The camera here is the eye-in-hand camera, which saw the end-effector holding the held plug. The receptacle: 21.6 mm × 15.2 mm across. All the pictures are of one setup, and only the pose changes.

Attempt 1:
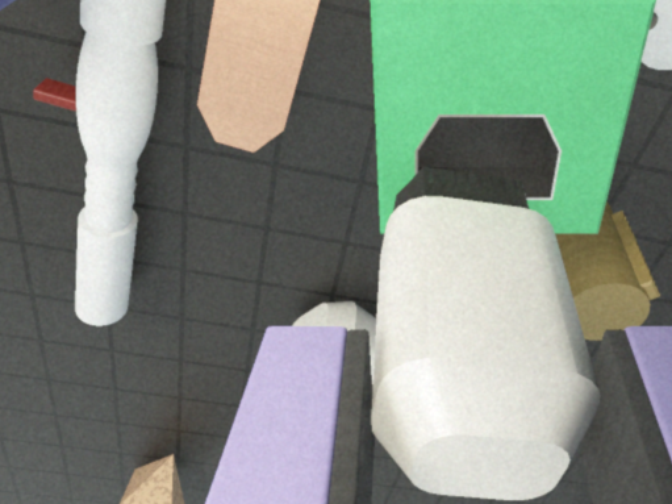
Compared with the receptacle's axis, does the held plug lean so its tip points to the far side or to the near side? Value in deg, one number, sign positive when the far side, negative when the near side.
0

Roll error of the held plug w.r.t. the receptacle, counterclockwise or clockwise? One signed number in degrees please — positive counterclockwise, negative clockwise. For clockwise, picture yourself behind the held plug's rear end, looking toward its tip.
-10

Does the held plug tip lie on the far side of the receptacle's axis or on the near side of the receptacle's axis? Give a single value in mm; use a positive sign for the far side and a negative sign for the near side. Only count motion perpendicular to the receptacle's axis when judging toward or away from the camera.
5

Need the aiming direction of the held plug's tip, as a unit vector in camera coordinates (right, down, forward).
[0.00, -0.61, 0.80]

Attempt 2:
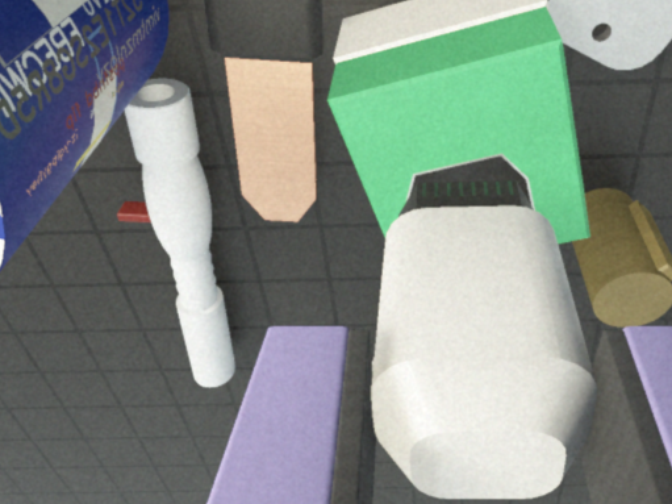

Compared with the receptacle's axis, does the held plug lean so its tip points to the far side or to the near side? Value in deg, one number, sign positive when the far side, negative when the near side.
3

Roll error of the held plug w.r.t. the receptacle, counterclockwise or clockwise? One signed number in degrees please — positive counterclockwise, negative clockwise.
-13

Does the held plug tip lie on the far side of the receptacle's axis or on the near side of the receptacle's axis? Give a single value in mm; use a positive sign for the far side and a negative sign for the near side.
-6

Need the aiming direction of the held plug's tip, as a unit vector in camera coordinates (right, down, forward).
[0.02, -0.56, 0.83]

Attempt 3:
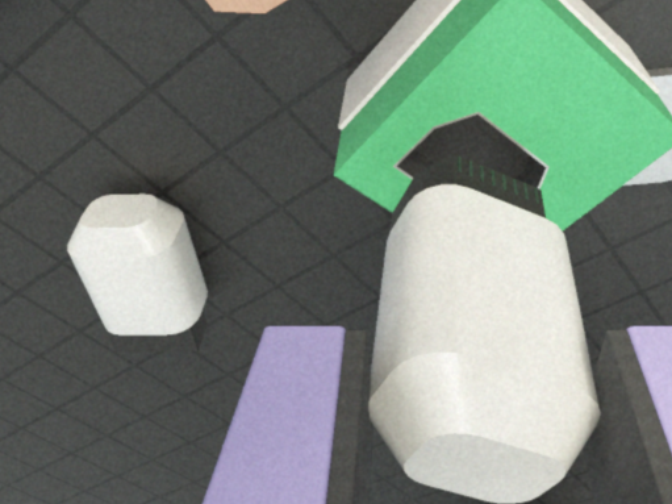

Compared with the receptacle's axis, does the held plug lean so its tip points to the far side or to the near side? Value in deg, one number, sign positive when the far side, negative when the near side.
-2

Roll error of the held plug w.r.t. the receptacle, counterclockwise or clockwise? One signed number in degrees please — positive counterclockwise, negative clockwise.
16

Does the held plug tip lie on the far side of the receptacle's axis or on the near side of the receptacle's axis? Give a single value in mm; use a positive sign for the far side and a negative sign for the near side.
1

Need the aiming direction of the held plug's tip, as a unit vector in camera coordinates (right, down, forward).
[0.05, -0.64, 0.77]

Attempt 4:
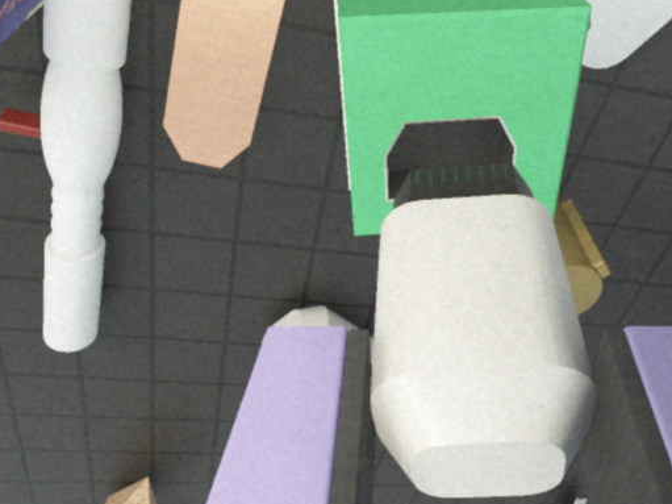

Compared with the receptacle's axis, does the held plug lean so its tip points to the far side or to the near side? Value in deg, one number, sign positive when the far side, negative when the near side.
-1

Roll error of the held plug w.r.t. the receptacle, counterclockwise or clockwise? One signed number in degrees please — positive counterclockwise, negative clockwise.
5

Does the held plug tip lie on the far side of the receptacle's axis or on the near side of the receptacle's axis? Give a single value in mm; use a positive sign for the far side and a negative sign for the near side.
0

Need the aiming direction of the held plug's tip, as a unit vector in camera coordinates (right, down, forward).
[0.00, -0.64, 0.77]

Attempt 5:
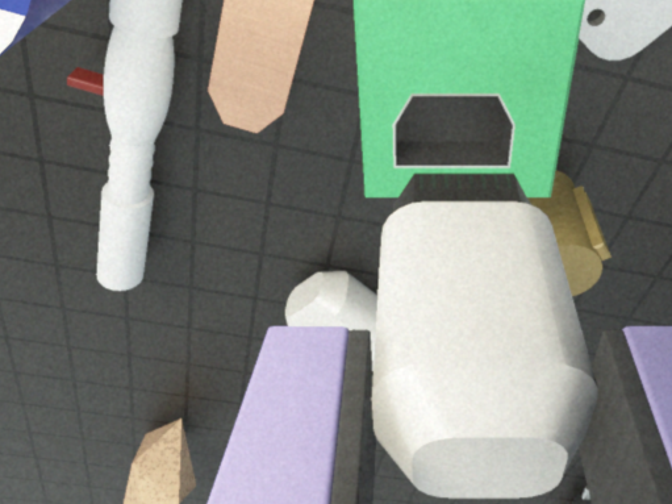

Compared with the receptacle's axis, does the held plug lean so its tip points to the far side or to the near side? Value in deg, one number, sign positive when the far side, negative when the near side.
0

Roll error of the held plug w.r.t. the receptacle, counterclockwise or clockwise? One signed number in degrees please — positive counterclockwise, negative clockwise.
0

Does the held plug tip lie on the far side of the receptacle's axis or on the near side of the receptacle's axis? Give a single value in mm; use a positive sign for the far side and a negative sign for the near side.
0

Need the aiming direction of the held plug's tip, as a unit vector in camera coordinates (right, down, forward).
[0.00, -0.60, 0.80]

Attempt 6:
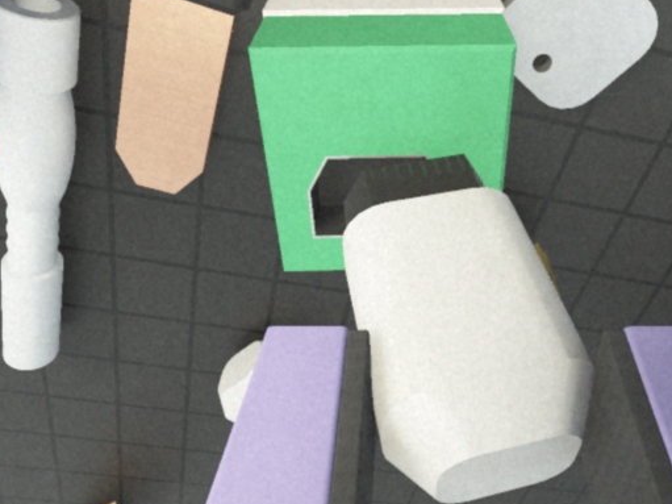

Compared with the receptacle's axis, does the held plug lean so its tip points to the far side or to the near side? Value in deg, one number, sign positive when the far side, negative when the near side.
-10

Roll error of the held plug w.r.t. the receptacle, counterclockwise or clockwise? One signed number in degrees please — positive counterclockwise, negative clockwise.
1

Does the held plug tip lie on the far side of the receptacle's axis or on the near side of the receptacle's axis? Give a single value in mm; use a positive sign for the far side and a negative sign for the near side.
-4

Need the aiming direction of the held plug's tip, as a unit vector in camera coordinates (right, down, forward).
[-0.24, -0.67, 0.70]

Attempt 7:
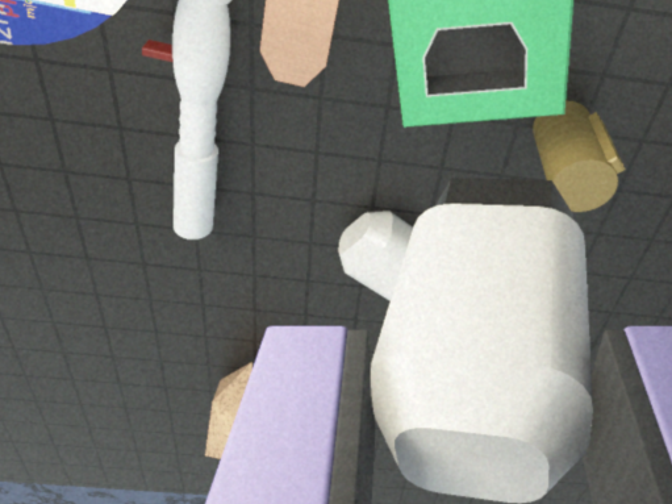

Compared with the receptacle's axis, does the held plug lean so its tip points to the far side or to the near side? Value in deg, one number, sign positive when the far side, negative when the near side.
5

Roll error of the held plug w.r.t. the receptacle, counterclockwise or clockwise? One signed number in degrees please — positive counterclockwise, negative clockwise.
1

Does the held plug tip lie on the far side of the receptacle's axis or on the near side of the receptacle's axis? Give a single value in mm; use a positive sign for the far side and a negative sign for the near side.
2

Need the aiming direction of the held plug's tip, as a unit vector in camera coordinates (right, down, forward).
[0.20, -0.57, 0.80]
